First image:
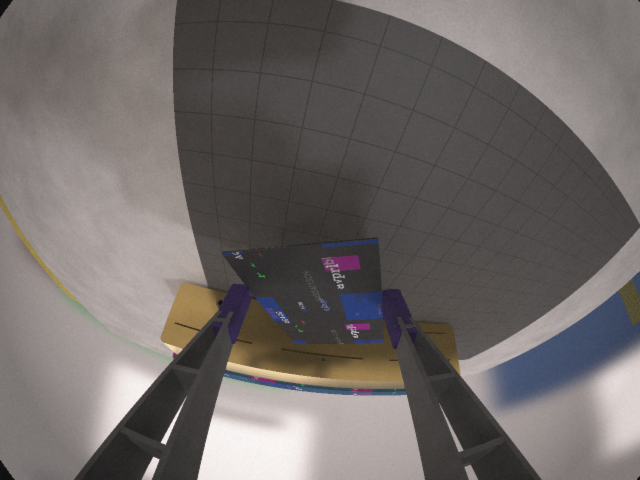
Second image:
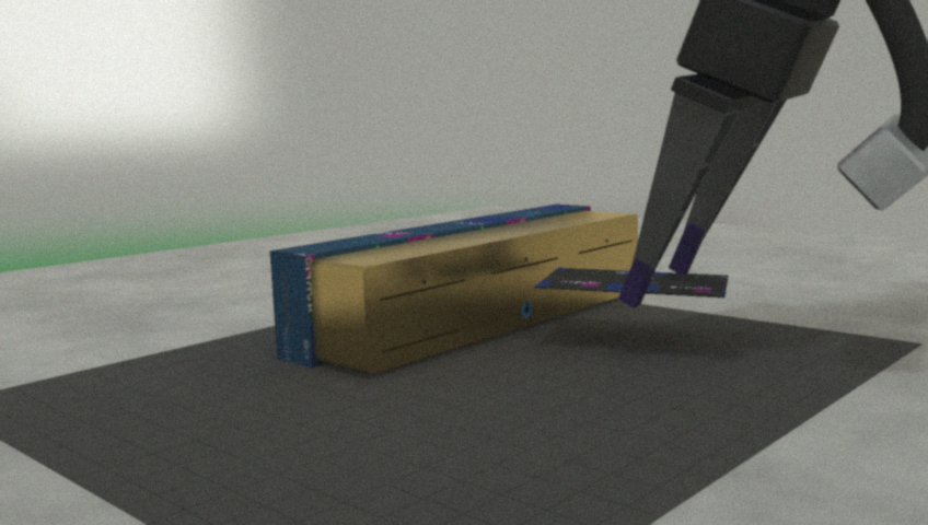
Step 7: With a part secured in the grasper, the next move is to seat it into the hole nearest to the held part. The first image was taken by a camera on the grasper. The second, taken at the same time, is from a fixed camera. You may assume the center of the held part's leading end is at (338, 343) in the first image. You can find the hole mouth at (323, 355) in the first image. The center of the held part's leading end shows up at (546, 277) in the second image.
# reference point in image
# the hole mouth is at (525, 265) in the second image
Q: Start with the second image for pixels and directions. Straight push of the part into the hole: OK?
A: Not yet. Swing the part's rear end 4 deg toward the bottom of the picture and 25 deg to the near side, pivoting on its tip. Move the part 5 mm toward the top of the picture and 4 mm to the far side. Then guide it straight in.
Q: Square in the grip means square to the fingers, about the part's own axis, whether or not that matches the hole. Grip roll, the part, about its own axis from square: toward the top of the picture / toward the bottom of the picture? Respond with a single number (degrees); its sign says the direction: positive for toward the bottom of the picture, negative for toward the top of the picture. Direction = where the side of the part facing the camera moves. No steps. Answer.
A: -4
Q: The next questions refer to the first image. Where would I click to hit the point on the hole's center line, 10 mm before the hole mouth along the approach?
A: (327, 351)
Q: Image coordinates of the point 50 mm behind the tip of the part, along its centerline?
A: (318, 302)
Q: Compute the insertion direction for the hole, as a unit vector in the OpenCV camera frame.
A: [-0.22, 0.66, 0.72]
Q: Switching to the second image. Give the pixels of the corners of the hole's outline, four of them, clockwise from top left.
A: (492, 272), (556, 257), (556, 259), (492, 274)
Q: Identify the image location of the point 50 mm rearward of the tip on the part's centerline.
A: (648, 282)
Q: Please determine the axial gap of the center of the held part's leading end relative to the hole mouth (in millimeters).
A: 17 mm
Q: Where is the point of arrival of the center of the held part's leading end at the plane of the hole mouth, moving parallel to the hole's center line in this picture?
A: (520, 273)
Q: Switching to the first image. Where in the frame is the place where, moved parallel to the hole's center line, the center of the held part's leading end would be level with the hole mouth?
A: (331, 350)
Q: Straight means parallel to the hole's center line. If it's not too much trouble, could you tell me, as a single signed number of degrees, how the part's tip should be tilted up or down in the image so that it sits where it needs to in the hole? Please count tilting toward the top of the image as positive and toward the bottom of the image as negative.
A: +3°
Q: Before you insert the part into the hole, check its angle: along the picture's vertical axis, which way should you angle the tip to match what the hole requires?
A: Up
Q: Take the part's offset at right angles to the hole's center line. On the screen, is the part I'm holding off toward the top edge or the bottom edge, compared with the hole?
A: top
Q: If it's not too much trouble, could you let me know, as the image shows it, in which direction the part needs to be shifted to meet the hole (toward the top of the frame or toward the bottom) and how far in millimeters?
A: Toward the bottom of the frame, 3 mm
